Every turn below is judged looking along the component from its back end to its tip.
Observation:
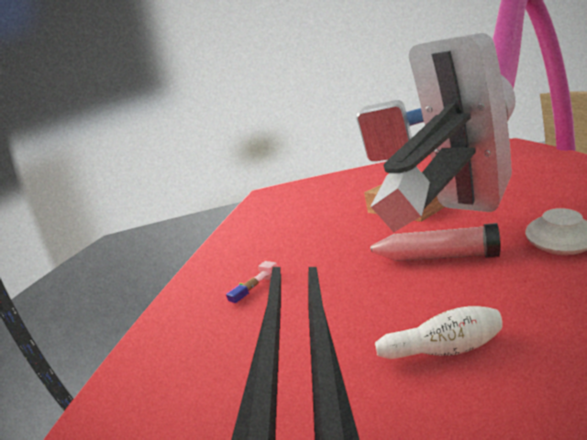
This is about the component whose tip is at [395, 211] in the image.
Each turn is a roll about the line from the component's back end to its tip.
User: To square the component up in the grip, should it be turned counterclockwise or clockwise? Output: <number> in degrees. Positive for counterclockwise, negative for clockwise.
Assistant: +30
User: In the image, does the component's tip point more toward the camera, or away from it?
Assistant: toward
